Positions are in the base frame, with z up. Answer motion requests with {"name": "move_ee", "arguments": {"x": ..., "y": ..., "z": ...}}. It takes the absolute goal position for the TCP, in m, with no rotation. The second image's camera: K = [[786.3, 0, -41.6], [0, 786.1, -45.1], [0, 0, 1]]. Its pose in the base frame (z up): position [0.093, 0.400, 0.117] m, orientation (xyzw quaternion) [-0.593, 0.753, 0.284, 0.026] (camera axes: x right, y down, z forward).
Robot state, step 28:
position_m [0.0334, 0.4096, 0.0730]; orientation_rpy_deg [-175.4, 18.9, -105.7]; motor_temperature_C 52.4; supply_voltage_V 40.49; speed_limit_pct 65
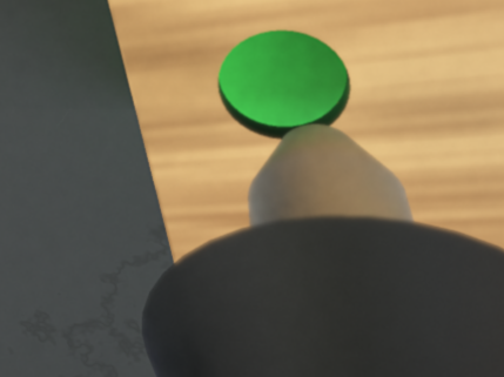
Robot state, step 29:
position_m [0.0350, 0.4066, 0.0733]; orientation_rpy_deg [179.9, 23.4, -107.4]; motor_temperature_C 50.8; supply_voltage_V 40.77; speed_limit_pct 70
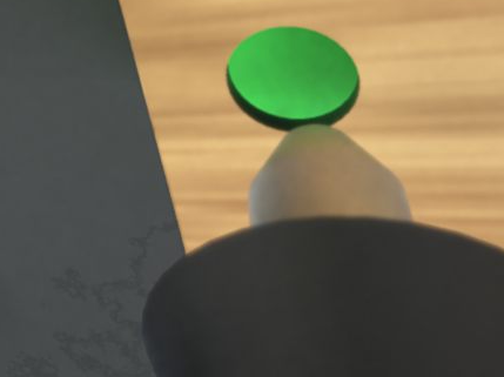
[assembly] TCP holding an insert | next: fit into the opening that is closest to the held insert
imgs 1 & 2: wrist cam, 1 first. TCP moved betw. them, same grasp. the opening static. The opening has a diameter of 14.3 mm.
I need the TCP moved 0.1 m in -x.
{"name": "move_ee", "arguments": {"x": -0.0650, "y": 0.4066, "z": 0.0733}}
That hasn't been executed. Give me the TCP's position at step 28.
[0.0334, 0.4096, 0.0730]
